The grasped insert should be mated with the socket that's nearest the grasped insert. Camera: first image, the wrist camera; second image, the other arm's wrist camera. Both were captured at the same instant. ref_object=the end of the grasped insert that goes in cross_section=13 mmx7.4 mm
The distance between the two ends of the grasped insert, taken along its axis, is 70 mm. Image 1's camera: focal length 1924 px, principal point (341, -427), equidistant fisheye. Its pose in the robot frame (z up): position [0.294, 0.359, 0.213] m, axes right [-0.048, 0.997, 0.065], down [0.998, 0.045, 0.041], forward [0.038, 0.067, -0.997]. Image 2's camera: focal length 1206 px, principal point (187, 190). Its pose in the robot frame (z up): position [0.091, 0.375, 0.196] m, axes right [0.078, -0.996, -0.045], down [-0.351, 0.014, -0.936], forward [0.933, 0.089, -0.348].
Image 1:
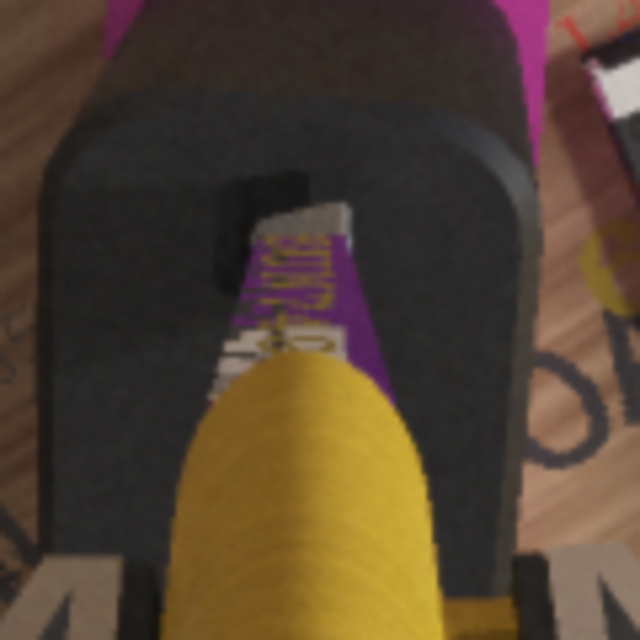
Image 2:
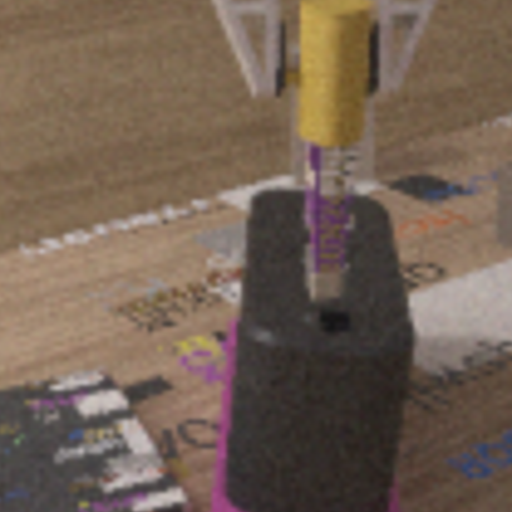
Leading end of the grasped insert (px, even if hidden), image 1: (302, 273)
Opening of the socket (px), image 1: (260, 240)
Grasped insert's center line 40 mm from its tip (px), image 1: (302, 550)
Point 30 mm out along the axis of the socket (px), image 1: (220, 398)
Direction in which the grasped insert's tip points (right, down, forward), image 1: [-0.02, -0.08, 1.00]
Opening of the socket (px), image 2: (336, 321)
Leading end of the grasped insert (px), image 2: (324, 290)
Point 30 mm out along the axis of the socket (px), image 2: (351, 208)
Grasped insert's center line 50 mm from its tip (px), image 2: (332, 88)
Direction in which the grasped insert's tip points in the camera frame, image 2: [0.00, 0.95, 0.31]
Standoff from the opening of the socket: 9 mm
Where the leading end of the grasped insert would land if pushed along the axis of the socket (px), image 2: (320, 321)
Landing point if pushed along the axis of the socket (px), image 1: (309, 233)

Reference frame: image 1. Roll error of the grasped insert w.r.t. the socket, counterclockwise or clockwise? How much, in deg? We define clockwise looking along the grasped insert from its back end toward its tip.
Counterclockwise, 3°

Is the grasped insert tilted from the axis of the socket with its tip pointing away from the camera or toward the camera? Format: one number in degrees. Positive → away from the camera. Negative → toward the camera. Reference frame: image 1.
-2

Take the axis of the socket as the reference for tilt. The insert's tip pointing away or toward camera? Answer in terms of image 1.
toward

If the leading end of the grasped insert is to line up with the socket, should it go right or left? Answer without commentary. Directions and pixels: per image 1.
Left

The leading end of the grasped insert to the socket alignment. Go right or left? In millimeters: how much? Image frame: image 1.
Left, 4 mm

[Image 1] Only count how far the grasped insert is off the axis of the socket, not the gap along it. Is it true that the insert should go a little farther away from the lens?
Yes

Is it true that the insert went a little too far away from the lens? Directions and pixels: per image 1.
No

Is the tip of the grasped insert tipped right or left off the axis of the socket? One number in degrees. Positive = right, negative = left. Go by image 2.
4
